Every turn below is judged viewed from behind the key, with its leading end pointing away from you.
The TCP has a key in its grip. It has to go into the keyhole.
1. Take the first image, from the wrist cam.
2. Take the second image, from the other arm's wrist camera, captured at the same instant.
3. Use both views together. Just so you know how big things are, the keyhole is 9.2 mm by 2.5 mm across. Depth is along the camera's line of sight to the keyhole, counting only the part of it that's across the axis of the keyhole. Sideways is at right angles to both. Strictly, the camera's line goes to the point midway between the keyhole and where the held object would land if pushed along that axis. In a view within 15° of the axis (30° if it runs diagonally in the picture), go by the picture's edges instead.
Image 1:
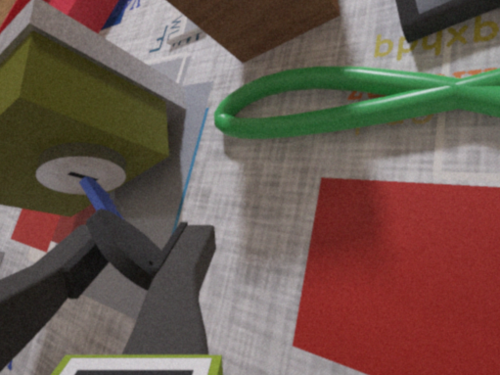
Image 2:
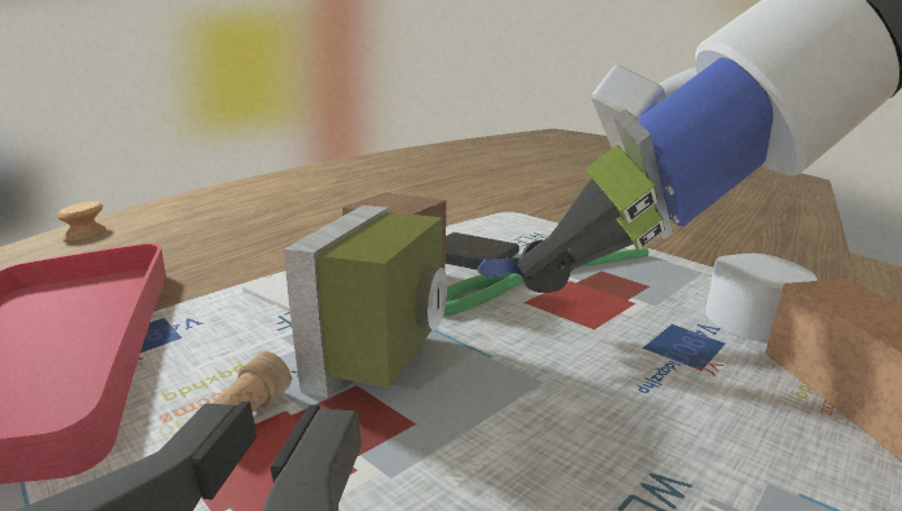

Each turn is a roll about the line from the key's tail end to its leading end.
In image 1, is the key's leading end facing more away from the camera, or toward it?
away
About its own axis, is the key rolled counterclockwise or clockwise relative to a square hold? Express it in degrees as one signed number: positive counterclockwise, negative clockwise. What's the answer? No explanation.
24
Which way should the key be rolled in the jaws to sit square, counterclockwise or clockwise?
clockwise
